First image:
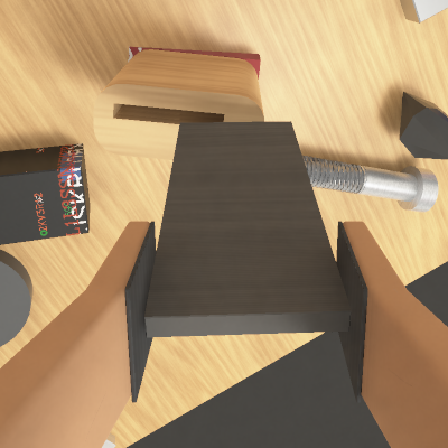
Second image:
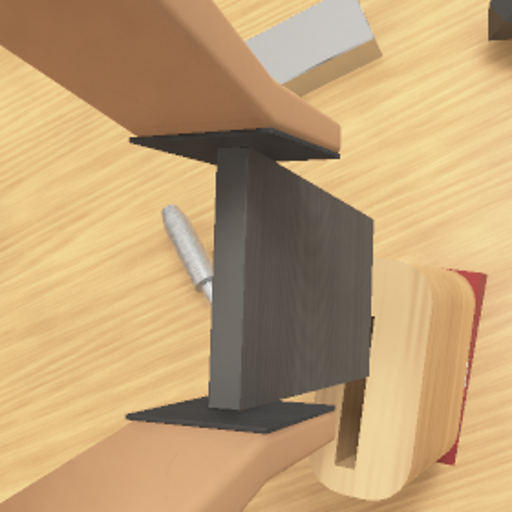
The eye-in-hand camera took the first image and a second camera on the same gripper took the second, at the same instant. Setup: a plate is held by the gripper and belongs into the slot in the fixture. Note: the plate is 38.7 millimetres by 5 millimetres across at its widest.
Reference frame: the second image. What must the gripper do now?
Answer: Swing the plate's rear end 4° to the far side, pivoting on its tip. Roll it 6° clockwise, as seen from its rear end. Shift the plate 23.0 mm toward the bottom of the picture and 7.3 mm to the far side. Then push it straight in.
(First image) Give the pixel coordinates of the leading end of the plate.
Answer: [235, 128]
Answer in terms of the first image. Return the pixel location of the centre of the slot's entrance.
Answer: [168, 116]
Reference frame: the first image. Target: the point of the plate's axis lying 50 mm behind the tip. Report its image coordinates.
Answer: [240, 204]
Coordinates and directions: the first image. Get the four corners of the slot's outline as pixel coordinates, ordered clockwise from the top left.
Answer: [113, 103], [224, 114], [222, 128], [113, 118]
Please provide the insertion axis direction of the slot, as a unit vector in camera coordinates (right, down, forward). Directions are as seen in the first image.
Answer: [-0.02, -0.30, 0.95]
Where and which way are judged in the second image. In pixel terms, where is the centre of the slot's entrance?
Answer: [354, 391]
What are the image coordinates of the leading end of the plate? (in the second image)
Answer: [361, 297]
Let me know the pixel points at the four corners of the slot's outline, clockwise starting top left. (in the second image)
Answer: [353, 313], [374, 316], [354, 469], [334, 465]
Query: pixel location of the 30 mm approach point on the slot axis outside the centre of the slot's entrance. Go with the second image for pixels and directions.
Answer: [314, 403]
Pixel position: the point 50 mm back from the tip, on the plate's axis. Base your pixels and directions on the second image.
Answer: [307, 289]
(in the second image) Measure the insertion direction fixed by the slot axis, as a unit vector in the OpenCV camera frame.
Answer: [0.40, 0.01, 0.92]
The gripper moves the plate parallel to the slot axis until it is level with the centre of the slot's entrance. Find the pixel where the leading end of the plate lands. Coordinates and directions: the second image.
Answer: [367, 297]
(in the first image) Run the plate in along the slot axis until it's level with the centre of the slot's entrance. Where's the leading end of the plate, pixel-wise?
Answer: [235, 123]
